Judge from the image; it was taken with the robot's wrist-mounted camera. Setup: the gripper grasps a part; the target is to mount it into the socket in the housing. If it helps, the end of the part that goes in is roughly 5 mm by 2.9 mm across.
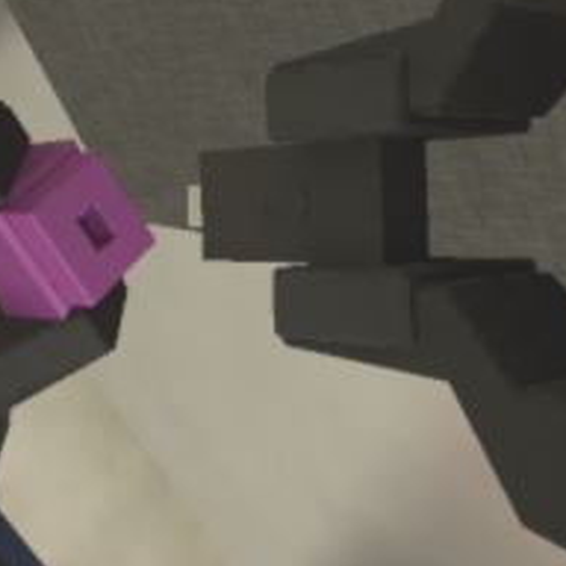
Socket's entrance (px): (96, 227)
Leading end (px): (197, 205)
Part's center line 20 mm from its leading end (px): (308, 203)
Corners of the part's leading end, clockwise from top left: (187, 186), (206, 185), (207, 225), (188, 226)
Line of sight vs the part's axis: 38.5 degrees
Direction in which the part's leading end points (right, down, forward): [-0.69, 0.04, 0.72]
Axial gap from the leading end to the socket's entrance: 21.2 mm
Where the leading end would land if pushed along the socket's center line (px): (101, 210)
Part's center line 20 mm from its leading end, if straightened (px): (308, 201)

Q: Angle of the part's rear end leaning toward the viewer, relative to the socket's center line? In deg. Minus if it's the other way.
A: -0.1

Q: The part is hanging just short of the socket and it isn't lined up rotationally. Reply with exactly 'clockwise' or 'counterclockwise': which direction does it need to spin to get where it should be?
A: counterclockwise

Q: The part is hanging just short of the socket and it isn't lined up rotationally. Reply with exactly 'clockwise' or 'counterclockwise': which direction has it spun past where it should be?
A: clockwise

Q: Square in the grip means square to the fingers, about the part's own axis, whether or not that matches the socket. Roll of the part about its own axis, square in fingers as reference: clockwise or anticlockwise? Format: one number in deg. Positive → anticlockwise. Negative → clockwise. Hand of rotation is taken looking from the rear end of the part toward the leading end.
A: 0.0

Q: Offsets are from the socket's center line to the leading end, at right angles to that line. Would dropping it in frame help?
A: Yes

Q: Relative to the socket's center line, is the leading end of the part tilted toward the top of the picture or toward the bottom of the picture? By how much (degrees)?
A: 0.6 degrees up
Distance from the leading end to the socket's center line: 2.6 mm
